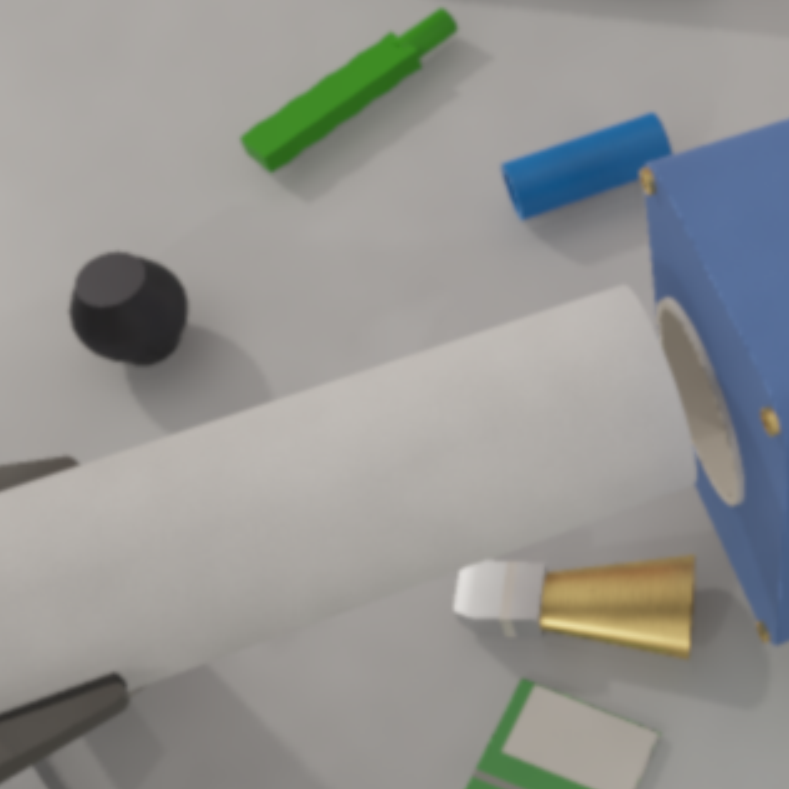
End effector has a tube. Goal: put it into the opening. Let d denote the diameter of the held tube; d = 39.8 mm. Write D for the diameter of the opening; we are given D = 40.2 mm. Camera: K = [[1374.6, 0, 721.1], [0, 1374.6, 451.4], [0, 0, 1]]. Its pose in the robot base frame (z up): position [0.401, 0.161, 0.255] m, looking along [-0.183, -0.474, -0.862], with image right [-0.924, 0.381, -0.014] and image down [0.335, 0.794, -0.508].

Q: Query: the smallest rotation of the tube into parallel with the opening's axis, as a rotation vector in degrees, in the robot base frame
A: [0, 0, 0]
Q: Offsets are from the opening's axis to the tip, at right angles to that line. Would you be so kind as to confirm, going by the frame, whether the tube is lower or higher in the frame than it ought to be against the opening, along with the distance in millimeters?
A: Higher, 5.8 mm
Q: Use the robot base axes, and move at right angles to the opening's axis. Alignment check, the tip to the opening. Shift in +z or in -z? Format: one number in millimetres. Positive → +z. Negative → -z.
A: -16.7
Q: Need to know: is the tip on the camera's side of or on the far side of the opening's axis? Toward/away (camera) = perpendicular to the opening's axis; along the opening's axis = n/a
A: camera's side
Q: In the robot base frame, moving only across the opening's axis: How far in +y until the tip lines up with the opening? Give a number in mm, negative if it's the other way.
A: -3.5
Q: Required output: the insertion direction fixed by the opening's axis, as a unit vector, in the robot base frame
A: [-1.00, 0.00, 0.00]
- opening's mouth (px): (696, 403)
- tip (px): (657, 385)
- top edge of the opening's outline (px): (662, 309)
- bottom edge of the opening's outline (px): (729, 497)
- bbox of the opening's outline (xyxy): [659, 308, 734, 496]
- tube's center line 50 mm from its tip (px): (400, 475)
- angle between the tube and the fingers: 0 degrees
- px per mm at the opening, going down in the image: 5.0
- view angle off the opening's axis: 80 degrees
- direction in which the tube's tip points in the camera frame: [0.92, -0.33, 0.18]
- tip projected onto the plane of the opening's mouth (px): (700, 370)
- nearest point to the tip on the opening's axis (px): (655, 417)
